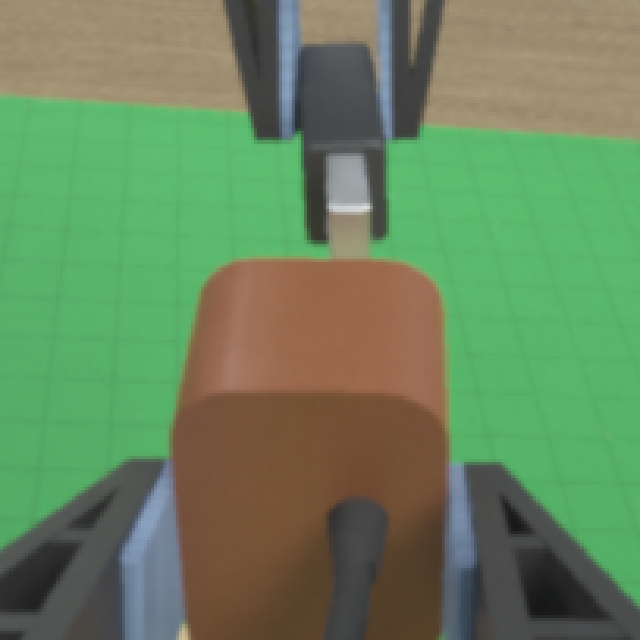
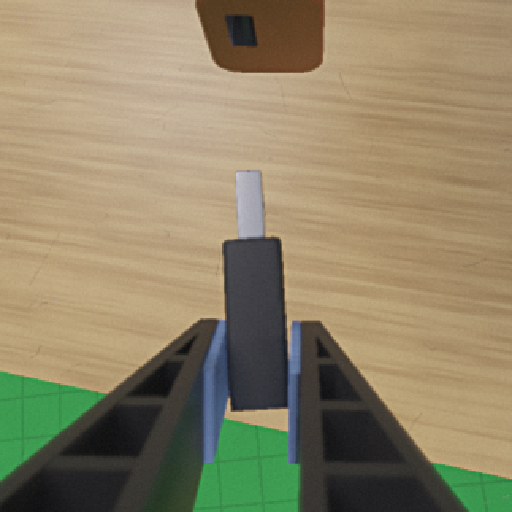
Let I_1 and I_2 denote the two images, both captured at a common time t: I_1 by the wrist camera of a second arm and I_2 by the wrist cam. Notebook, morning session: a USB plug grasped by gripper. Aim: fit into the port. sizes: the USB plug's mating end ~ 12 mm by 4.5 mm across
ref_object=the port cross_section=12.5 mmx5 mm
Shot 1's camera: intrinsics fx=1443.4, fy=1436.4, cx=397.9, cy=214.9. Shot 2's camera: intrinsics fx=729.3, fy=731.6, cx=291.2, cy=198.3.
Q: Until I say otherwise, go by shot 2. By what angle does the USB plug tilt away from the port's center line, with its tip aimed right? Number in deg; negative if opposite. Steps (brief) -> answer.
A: Tip at (250, 179)
30 mm back along its center line: (258, 348)
If it were straight, that would be at (243, 349)
The difference has a component of 14.8 px right
At about 5.85 px/mm, that's 14.8 / 5.85 = 2.5 mm
Its tail end leans asin(2.5 / 30) = 5° that way, so its tip points left
Final answer: -5

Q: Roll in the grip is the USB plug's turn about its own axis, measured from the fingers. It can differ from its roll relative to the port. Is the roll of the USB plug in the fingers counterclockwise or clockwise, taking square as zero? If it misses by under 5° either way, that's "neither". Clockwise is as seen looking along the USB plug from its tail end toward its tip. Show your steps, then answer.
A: Across its tip, its midline runs from (237, 180) to (262, 178)
Square in the fingers, that would run from (237, 180) to (262, 178)
So it's rolled about 0°
Final answer: neither

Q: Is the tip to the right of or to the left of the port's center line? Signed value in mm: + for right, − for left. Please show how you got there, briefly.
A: Tip at (250, 179), port at (241, 31)
Gap along the axis ≈ 26.7 mm
Pushed straight in, it lands at (255, 42)
Its miss has a component of 13.7 px right
Scale that way ≈ 5.38 px/mm
Offset = 13.7 / 5.38 = 2.5 mm
Final answer: 2.5

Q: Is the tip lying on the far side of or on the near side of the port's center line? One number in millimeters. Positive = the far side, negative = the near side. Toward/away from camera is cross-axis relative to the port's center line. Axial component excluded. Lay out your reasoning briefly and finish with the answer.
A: Shot 2: tip at (250, 179), port at (241, 31)
Shot 1: tip at (351, 253), port at (364, 374)
Let g be the gap along the axis, d the offset away from shot 2's camera, and s the offset to the right in shot 2
s ≈ 2.5 mm
In shot 2 it looks 25.8 mm out along the axis: 0.9 g + 0.44 d = 25.8
In shot 1 it looks 13.4 mm out along the axis: 0.63 g - 0.77 d - 0.11 s = 13.4
Solving: g = 26.7 mm, d = 4.1 mm
Final answer: 4.1
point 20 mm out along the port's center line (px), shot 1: (368, 255)
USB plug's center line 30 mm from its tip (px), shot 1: (339, 123)
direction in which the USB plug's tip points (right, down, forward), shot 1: [0.08, 0.54, -0.84]
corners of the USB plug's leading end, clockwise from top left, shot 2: (234, 170), (260, 169), (263, 186), (240, 188)
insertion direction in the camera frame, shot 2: [0.02, -0.97, 0.23]
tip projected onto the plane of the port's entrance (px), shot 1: (342, 409)

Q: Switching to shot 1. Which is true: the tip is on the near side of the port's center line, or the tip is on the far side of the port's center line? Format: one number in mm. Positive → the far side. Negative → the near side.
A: 4.4

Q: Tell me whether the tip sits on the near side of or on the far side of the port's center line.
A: far side
